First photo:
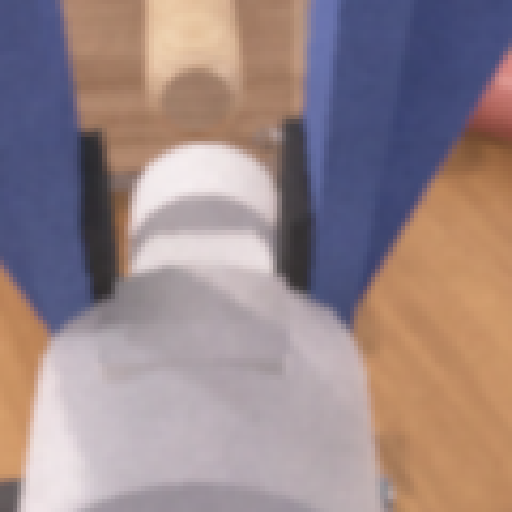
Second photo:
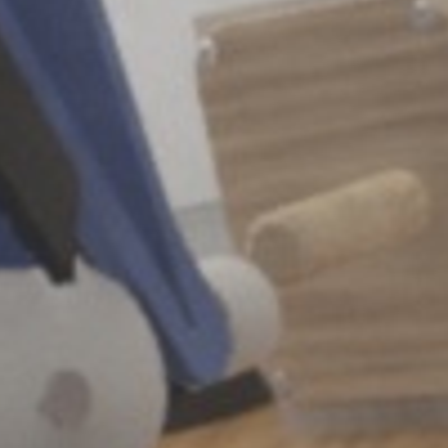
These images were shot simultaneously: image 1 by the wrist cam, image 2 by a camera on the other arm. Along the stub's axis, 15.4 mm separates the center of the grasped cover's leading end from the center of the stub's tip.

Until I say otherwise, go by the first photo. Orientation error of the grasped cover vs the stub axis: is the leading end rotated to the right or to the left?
Right

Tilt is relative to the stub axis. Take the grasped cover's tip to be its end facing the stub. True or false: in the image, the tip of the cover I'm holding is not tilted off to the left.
True

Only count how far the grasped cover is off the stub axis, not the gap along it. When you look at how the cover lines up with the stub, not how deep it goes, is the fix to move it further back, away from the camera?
No

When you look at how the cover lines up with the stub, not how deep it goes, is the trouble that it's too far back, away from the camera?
Yes
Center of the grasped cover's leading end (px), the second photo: (233, 312)
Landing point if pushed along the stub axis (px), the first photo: (201, 143)
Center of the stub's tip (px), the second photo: (275, 251)
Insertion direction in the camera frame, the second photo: [0.32, -0.21, 0.92]
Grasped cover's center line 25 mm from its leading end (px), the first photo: (203, 325)
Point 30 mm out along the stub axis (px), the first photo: (205, 227)
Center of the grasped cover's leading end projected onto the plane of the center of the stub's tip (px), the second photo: (286, 290)
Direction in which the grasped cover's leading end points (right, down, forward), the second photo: [0.37, -0.19, 0.91]
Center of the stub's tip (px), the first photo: (196, 100)
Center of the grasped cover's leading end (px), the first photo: (205, 206)
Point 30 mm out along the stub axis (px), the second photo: (166, 293)
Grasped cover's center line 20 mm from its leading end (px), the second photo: (149, 342)
